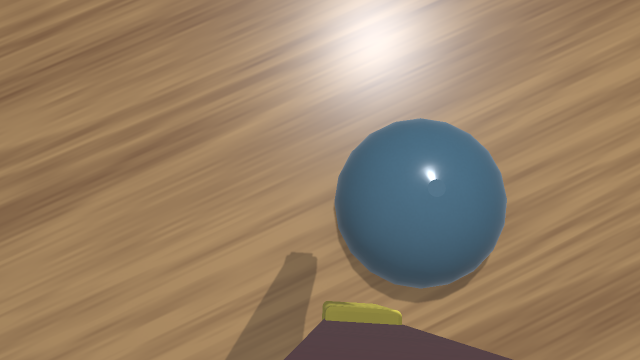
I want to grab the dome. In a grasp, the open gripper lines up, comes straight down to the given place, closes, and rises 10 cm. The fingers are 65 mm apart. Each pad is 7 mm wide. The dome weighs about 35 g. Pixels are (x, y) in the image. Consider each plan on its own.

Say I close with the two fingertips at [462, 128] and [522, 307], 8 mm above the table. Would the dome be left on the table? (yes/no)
yes

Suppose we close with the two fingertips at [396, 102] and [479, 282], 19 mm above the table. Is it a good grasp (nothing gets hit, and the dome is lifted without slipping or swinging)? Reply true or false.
false

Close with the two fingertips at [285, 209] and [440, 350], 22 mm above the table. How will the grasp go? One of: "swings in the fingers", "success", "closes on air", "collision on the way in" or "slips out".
closes on air
